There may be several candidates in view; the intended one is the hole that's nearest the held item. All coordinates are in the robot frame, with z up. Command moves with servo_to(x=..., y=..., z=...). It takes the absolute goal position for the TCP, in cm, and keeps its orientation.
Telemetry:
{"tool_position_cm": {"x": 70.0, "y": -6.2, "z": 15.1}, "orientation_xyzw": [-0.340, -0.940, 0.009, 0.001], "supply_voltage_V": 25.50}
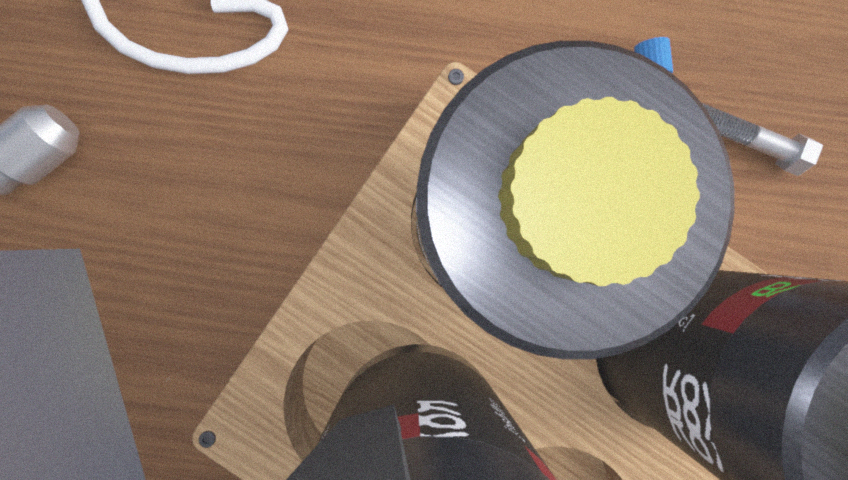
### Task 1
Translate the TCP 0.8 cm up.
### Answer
servo_to(x=70.0, y=-6.2, z=15.9)
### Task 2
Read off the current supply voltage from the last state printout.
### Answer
25.50 V
